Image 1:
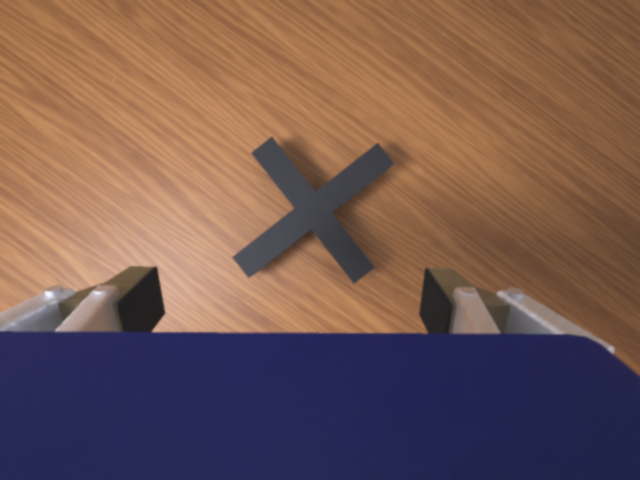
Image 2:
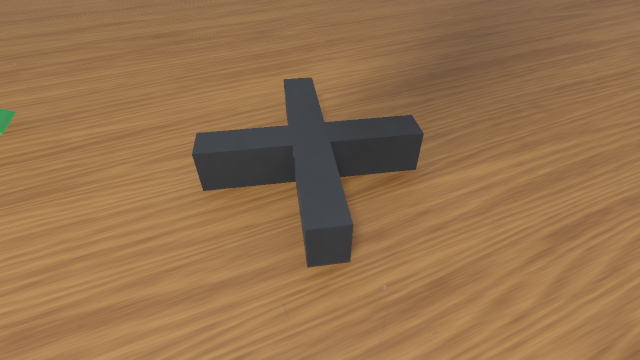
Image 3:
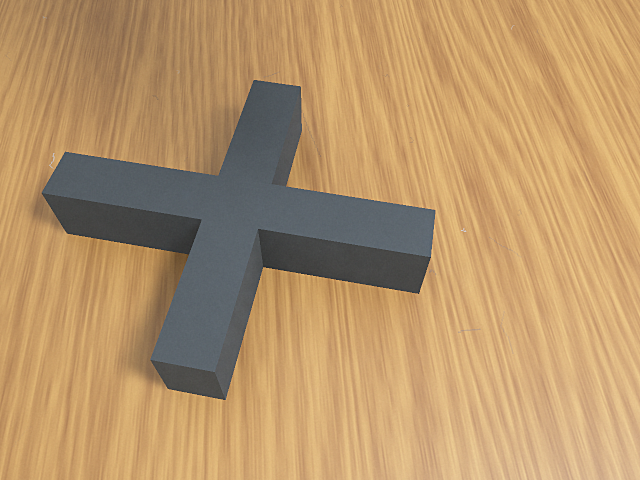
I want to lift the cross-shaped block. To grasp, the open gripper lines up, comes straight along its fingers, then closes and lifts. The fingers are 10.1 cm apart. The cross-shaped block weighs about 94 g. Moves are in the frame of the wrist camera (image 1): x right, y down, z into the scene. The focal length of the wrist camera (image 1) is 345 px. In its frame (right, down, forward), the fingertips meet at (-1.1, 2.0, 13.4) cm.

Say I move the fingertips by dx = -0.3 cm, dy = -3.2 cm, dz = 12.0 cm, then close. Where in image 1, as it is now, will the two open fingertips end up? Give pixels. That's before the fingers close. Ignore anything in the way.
(232, 223) and (369, 224)

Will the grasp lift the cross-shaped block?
Yes

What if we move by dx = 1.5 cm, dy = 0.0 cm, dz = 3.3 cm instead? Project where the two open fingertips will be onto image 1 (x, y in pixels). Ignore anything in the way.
(224, 280) and (432, 281)

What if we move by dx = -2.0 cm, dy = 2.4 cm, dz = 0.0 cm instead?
(109, 351) and (370, 352)
